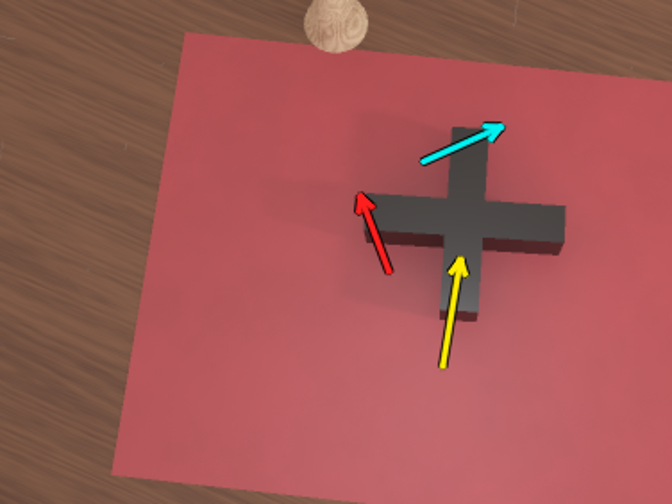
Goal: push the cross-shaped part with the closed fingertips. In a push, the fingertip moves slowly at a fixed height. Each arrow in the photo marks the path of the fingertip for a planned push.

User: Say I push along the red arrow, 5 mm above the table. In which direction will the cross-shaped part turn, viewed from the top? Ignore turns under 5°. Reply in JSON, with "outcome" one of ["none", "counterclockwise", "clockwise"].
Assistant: {"outcome": "clockwise"}

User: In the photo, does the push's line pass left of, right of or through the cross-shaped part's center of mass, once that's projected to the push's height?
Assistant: Left of it

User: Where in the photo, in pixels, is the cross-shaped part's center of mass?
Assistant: (464, 224)

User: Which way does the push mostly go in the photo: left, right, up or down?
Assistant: up

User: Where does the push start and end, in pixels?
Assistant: From (389, 271) to (360, 196)
